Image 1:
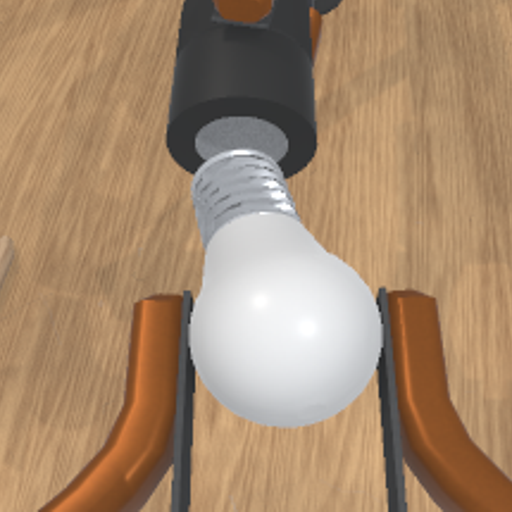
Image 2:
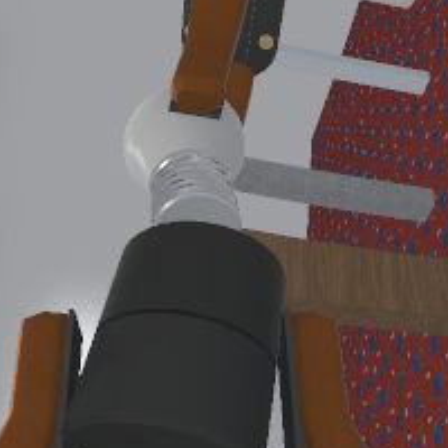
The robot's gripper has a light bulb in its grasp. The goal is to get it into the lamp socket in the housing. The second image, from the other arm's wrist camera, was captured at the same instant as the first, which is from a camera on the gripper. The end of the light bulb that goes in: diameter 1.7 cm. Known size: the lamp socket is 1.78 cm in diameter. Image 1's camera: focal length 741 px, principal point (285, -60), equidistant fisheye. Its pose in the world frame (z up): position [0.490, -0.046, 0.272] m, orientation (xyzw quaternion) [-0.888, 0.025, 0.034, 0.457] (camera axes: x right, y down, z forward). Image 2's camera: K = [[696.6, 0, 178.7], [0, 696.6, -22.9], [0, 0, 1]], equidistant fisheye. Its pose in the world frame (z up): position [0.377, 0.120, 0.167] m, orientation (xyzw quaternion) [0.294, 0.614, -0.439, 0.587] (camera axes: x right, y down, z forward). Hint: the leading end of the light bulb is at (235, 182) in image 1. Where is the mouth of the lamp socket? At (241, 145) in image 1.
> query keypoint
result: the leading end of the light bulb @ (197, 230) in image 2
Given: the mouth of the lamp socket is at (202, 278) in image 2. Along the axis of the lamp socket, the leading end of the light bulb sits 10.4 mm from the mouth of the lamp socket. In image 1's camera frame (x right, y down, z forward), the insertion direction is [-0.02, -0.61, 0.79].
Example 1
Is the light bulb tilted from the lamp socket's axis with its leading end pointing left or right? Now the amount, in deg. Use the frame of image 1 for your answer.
13.0° left
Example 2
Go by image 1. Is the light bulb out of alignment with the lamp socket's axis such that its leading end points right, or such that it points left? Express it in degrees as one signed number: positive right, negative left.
-13.0
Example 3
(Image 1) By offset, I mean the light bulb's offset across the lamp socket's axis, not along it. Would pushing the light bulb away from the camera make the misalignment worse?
No
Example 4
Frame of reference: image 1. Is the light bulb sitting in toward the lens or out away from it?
in
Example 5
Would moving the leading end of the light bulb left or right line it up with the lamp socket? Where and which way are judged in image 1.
Right
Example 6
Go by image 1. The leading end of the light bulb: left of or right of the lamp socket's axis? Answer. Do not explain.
Left
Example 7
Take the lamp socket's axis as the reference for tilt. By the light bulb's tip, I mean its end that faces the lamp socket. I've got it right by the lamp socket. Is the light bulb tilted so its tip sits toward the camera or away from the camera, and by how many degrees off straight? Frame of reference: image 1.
Tip away from the camera, 14.4°
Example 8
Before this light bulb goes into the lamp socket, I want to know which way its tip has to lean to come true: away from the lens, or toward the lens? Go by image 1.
Toward the lens
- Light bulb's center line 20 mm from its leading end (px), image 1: (261, 263)
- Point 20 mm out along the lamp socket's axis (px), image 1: (238, 235)
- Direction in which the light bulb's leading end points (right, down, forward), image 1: [-0.25, -0.39, 0.88]
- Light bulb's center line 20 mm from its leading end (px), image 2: (189, 177)
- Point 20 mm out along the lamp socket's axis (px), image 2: (219, 200)
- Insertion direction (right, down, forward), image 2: [-0.19, 0.44, -0.88]
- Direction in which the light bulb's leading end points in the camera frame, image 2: [0.06, 0.23, -0.97]
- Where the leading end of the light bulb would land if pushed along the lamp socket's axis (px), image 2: (187, 273)
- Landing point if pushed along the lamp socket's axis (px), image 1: (237, 136)
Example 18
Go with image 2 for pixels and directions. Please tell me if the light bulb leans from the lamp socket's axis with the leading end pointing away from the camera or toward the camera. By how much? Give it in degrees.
15.0° toward
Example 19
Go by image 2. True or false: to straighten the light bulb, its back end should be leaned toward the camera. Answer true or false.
true
